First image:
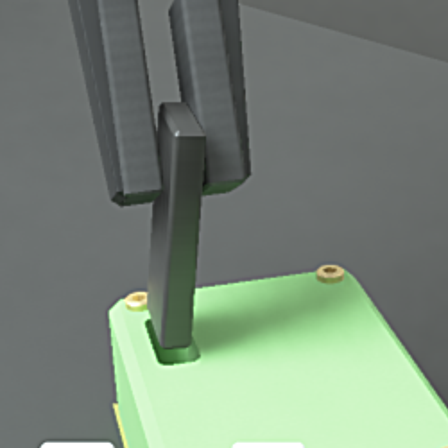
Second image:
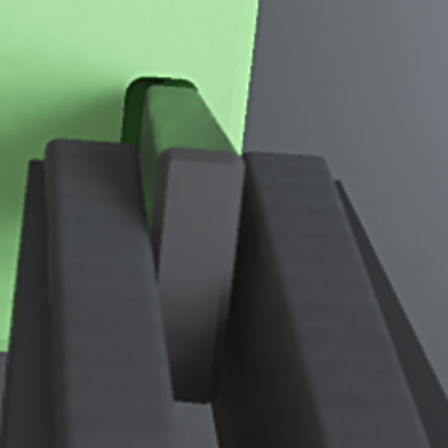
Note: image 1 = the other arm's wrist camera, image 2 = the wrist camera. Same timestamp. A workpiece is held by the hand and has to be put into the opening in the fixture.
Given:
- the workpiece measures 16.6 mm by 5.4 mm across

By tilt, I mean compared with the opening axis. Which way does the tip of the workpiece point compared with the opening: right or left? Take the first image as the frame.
Left
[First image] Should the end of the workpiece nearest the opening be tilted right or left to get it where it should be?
right
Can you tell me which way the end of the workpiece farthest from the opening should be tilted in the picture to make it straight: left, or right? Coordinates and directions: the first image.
Left
